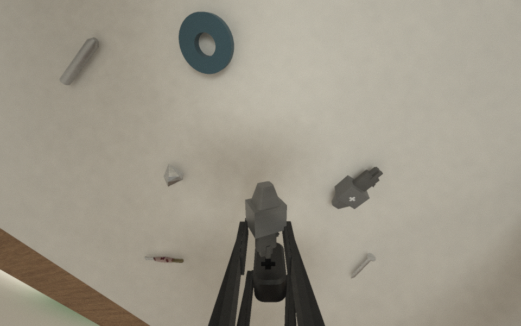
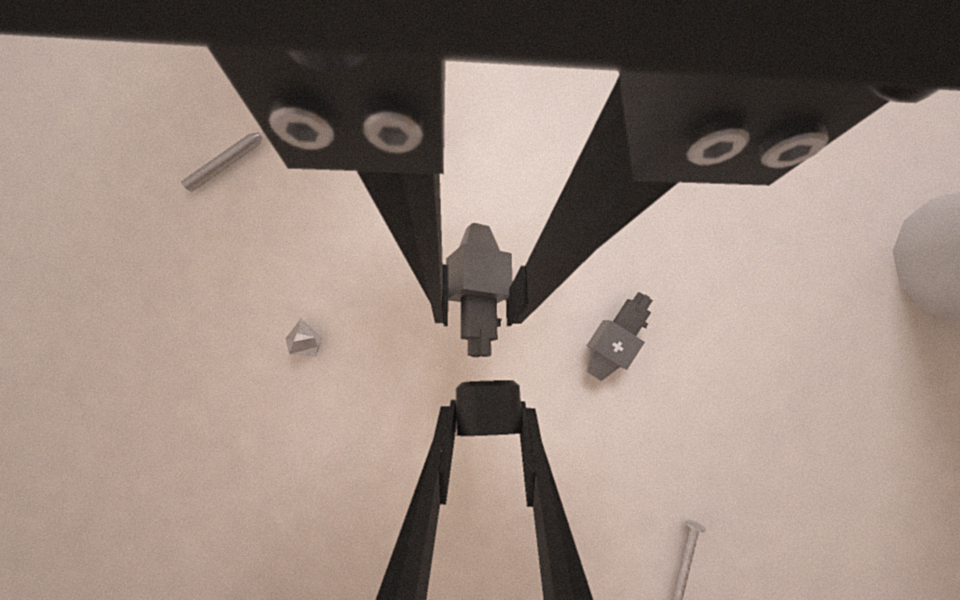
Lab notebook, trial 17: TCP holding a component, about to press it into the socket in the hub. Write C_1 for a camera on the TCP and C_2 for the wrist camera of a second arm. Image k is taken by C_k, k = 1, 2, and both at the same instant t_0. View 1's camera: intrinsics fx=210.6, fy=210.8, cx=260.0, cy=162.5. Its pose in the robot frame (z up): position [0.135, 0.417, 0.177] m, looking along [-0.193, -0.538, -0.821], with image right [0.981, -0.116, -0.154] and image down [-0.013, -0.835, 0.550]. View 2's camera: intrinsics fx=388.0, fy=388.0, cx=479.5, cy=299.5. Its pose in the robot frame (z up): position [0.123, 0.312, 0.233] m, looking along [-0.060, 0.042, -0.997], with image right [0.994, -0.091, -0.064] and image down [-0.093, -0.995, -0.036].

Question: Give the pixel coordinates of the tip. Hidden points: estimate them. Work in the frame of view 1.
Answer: [265, 254]
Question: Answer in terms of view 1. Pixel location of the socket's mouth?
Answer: [268, 263]
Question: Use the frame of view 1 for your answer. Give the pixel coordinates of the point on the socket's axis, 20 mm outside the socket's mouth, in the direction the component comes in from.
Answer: [267, 238]
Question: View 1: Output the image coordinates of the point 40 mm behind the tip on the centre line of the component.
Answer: [265, 197]
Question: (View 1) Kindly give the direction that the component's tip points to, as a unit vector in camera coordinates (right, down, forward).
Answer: [0.02, 0.94, 0.34]
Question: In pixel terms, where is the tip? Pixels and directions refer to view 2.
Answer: [479, 356]
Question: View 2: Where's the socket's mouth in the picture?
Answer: [483, 383]
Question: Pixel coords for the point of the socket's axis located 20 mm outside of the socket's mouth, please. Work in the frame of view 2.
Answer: [480, 325]
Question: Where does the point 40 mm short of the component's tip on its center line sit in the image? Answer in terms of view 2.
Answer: [478, 247]
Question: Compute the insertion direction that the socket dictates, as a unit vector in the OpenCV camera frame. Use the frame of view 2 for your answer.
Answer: [0.04, 0.96, -0.27]
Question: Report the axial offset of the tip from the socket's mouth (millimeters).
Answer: 9.1 mm
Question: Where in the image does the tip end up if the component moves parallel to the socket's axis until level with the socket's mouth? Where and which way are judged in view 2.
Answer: [480, 383]
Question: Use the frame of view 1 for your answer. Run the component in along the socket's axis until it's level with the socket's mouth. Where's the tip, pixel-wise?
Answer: [266, 265]
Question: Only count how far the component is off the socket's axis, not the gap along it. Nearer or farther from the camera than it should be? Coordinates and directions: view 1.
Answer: nearer
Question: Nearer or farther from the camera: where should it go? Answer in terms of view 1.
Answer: farther
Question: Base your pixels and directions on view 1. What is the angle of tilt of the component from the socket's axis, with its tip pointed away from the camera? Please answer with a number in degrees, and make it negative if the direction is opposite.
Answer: 0
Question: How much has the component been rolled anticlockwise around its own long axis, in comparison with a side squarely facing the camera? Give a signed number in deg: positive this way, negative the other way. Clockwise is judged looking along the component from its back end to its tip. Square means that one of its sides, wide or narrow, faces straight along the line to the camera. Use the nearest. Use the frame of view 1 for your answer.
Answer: 24
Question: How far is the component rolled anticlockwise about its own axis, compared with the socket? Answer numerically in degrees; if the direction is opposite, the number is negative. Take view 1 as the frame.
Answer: 24
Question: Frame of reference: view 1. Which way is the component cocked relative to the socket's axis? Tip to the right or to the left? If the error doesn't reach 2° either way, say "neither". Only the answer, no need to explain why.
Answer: neither
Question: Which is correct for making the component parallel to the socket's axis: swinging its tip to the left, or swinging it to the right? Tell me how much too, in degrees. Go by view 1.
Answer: right, 1°
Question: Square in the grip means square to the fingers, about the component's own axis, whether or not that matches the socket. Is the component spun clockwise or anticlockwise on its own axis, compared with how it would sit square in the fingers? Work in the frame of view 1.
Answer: anticlockwise
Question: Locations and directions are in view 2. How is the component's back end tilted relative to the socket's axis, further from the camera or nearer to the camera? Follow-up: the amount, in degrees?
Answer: 0°
